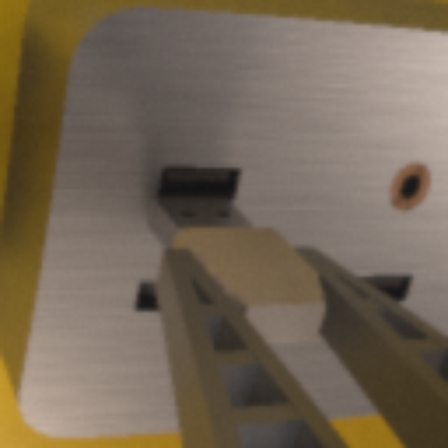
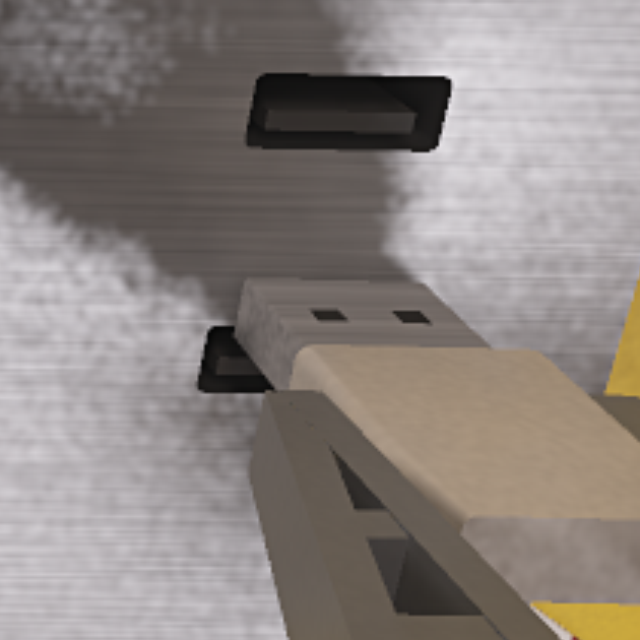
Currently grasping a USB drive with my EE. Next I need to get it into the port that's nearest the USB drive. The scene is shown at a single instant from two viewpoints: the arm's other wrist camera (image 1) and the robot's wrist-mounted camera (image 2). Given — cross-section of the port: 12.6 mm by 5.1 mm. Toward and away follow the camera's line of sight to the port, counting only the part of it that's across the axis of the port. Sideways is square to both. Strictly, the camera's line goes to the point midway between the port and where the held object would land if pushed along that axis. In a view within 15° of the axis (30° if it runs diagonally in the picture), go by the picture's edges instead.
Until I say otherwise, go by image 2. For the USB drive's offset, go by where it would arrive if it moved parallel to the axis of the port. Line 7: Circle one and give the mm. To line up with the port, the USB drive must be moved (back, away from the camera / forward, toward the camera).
Back, away from the camera, 2 mm

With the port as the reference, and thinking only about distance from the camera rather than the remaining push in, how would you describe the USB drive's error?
Closer to the camera than the target

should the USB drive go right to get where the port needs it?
no
